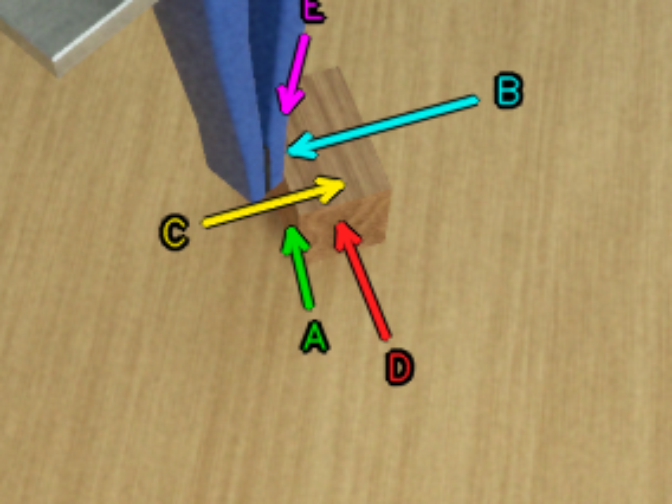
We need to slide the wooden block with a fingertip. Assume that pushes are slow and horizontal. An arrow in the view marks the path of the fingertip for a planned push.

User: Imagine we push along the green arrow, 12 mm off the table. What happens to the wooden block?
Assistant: It slides, and turns clockwise by about 15° (seen from above).
